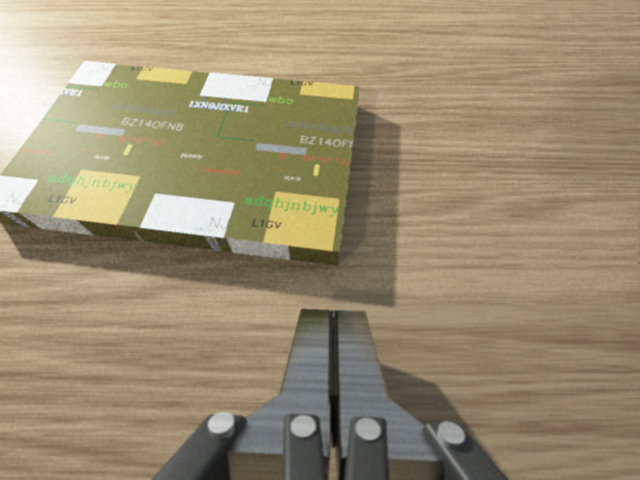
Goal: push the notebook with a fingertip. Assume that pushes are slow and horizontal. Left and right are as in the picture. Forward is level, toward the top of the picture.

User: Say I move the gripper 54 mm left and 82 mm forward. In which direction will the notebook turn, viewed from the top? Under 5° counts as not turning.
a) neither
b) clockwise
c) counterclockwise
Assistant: c

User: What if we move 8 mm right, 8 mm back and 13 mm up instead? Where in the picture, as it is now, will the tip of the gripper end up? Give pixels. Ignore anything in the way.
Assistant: (362, 349)
